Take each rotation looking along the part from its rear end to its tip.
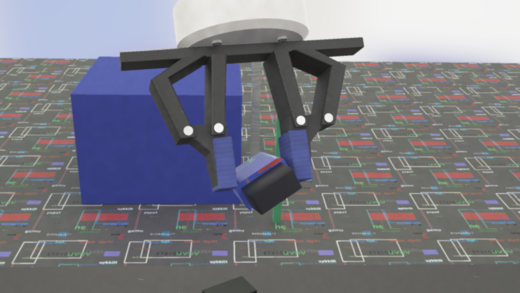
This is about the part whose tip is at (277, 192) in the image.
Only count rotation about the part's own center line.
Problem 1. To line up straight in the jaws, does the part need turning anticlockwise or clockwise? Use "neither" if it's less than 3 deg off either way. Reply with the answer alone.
anticlockwise
